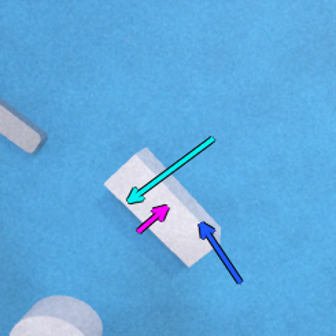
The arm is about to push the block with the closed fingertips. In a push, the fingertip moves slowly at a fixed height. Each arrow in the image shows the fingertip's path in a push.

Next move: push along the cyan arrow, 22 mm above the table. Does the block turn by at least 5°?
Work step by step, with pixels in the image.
The push goes from [212, 139] to [129, 200].
In the image, it goes mostly left.
The center of mass is at [167, 208].
The push's line passes above the center of mass.
Pushing left, above the center of mass, turns it counterclockwise.
Answer: Yes.
